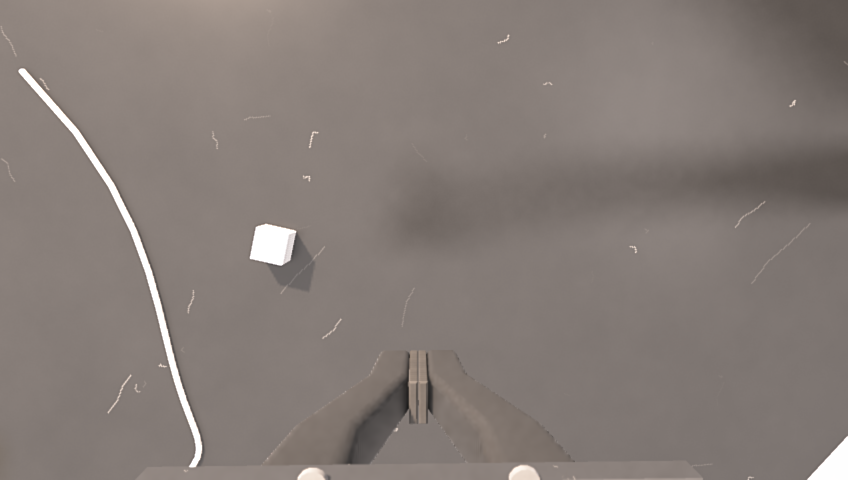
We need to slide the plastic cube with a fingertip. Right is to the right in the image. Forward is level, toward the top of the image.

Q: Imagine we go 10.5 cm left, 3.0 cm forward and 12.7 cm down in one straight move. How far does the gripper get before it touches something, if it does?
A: All the way
